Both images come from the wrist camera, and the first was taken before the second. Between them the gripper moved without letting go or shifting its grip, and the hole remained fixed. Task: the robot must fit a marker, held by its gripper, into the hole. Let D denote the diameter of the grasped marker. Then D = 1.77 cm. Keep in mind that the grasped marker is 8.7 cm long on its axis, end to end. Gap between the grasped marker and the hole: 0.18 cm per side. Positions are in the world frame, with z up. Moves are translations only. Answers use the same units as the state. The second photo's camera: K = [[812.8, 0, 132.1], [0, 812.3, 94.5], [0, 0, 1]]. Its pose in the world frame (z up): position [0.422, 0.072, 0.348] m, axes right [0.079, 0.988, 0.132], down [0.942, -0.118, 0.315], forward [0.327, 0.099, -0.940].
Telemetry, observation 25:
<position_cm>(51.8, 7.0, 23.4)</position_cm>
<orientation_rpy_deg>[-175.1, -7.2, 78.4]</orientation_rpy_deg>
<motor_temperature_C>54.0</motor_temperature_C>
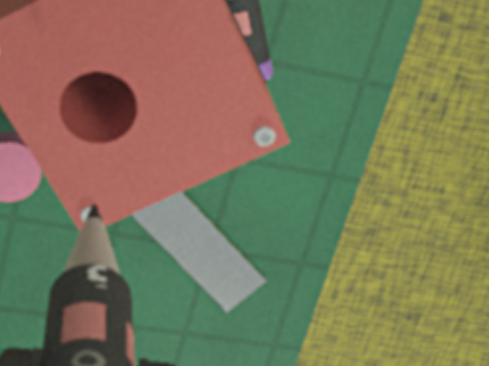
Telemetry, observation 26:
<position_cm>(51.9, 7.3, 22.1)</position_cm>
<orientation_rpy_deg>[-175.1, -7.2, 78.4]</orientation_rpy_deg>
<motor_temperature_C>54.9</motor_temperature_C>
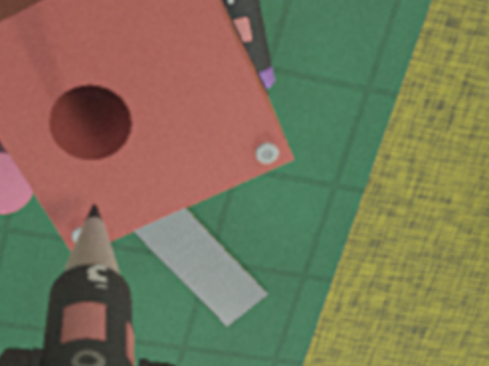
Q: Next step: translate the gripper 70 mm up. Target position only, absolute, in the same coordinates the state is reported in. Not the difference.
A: (51.9, 7.3, 29.1)
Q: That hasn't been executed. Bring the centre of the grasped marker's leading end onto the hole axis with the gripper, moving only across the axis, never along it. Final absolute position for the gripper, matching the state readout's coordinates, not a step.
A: (49.9, 7.3, 22.2)
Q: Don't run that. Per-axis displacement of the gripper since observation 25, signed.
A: (0.1, 0.3, -1.3)
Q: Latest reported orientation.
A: [-175.1, -7.2, 78.4]
